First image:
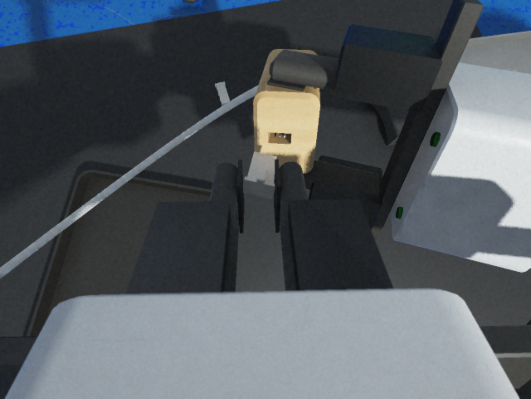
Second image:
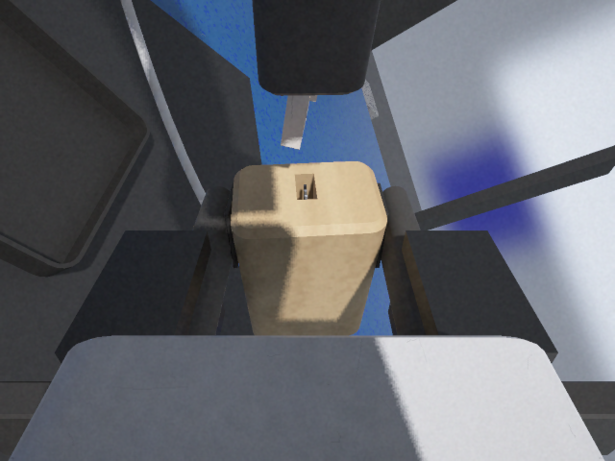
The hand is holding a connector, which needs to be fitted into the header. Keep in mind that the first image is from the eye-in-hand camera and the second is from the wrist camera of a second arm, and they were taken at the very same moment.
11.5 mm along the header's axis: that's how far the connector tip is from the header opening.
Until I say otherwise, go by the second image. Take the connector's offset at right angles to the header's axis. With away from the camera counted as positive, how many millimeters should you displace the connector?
-4.9 mm
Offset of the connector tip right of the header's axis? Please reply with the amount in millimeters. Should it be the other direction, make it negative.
-3.2
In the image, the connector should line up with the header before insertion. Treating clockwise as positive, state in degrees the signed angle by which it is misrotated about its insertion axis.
+11.4°
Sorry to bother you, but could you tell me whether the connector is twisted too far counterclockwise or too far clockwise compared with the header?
Clockwise
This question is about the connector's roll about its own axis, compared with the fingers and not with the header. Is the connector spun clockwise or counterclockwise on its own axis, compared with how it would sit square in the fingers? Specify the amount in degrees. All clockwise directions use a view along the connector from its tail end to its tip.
12.5 deg clockwise
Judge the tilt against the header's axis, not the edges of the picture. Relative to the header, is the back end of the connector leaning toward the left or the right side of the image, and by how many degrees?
Toward the right side, 9.1 degrees
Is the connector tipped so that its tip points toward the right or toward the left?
Its tip points toward the left.
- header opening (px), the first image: x=279, y=138
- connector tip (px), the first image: x=264, y=158
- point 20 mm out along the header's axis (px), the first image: x=275, y=166
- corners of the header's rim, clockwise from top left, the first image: x=268, y=132, x=291, y=133, x=290, y=144, x=268, y=143
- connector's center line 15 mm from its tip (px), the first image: x=260, y=176
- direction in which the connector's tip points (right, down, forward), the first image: [0.08, -0.51, 0.85]
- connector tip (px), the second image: x=292, y=136
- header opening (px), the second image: x=305, y=186
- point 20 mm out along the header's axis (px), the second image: x=306, y=117
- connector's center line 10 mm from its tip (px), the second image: x=299, y=99
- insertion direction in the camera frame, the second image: [-0.01, 0.66, 0.75]
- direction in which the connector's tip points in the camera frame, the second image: [-0.17, 0.63, 0.75]
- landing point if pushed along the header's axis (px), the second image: x=293, y=173
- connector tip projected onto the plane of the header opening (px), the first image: x=267, y=143
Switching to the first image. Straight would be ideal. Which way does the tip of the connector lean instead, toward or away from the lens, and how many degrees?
Away from the lens, 9.1°
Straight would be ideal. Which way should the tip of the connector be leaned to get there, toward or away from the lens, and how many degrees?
Toward the lens, 9.1°
